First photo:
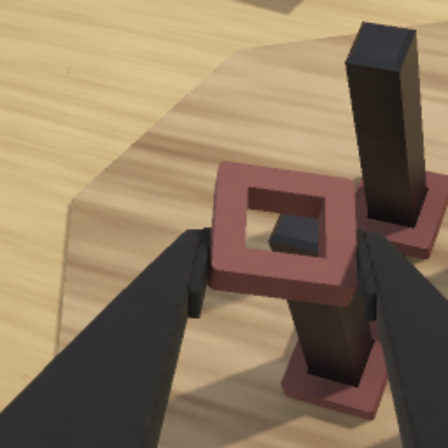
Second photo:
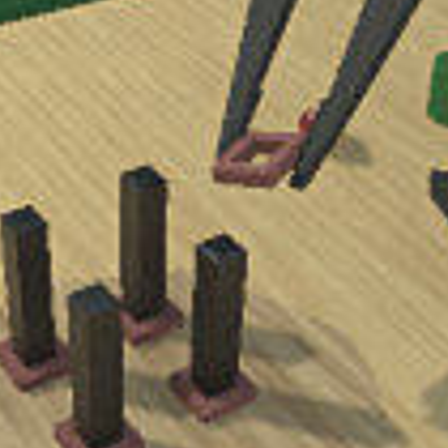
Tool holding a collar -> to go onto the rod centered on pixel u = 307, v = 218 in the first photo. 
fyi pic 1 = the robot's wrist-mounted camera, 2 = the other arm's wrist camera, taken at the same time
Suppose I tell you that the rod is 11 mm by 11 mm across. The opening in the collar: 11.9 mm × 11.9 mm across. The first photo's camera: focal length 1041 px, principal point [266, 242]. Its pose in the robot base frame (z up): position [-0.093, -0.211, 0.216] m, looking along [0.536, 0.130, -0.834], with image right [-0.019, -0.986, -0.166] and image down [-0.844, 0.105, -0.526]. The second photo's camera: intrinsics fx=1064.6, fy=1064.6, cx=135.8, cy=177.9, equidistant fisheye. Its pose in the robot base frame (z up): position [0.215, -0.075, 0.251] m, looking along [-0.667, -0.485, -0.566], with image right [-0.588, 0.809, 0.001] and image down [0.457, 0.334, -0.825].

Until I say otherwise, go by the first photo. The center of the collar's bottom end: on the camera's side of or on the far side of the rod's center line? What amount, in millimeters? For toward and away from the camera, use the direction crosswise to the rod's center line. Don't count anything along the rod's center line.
16 mm to the camera's side

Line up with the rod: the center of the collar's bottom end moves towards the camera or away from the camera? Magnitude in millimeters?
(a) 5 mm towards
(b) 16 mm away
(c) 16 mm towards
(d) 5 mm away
b

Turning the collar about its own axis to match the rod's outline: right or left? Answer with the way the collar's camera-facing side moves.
Left

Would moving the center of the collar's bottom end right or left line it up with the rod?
Right

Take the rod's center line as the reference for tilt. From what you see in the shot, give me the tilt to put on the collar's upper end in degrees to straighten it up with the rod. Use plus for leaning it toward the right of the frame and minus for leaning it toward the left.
-21°

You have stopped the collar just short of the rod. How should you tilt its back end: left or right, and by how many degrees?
Left, 21°

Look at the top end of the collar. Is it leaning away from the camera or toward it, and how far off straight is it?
Away from the camera, 3 degrees

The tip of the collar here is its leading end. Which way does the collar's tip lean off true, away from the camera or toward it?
Toward
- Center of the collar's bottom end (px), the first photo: [279, 243]
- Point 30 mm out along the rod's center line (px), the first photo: [280, 110]
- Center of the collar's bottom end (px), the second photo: [262, 166]
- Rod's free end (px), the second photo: [222, 244]
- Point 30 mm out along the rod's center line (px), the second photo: [227, 156]
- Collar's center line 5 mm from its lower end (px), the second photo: [257, 151]
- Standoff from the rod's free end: 19 mm
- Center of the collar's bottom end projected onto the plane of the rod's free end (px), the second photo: [258, 219]
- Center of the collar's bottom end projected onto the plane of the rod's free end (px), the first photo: [297, 302]

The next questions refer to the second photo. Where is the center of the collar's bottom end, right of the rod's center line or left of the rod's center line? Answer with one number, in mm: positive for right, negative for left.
+10
